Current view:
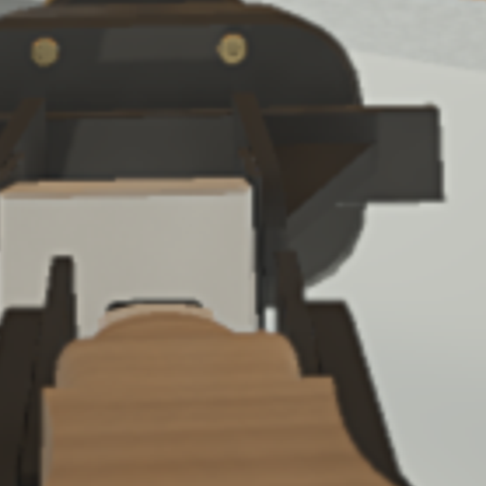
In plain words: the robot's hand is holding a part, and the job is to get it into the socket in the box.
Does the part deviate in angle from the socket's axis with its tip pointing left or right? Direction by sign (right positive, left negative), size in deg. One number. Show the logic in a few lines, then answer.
Tip at (155, 310)
30 mm back along its center line: (176, 410)
If it were straight, that would be at (147, 409)
The difference has a component of 28.7 px right
At about 16.4 px/mm, that's 28.7 / 16.4 = 1.8 mm
Its tail end leans asin(1.8 / 30) = 3° that way, so its tip points left
=> -3
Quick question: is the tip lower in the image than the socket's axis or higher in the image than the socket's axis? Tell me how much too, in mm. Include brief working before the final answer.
Tip at (155, 310), socket at (154, 316)
Gap along the axis ≈ 22.8 mm
Pushed straight in, it lands at (158, 269)
Its miss has a component of 47.2 px up in the image
Scale that way ≈ 9.63 px/mm
Offset = 47.2 / 9.63 = 4.9 mm
=> 4.9 mm higher
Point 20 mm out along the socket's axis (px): (151, 361)
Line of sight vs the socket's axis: 11°
